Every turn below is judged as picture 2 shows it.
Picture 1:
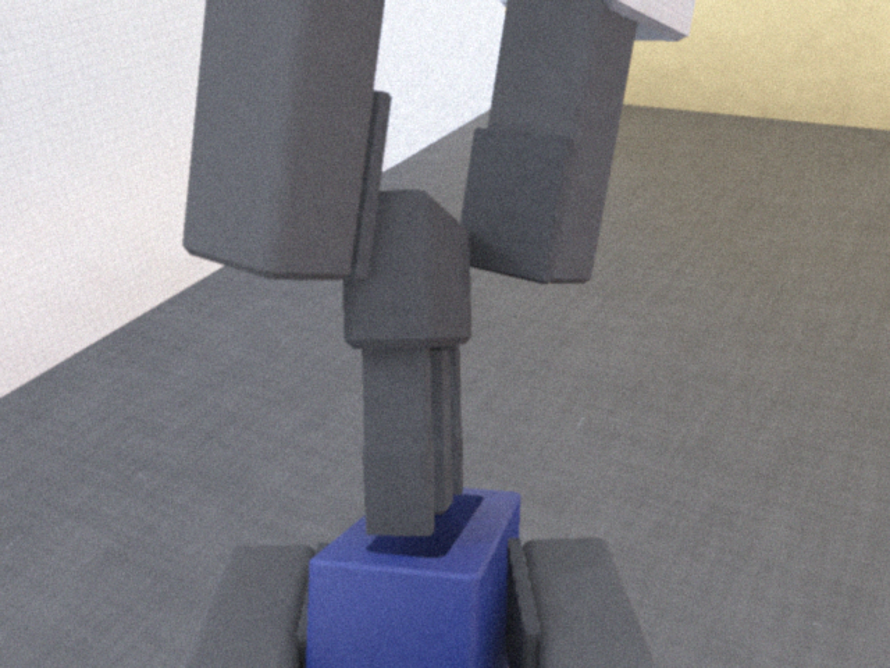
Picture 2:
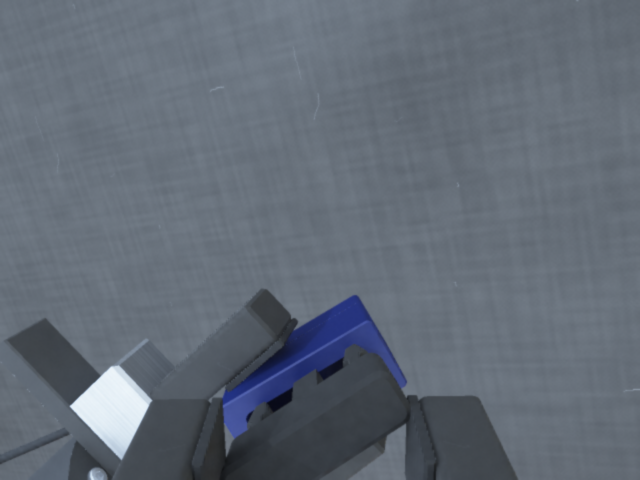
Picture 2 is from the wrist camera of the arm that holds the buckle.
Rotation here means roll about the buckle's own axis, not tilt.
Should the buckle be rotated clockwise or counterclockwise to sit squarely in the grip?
clockwise

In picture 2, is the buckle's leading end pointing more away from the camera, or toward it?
away
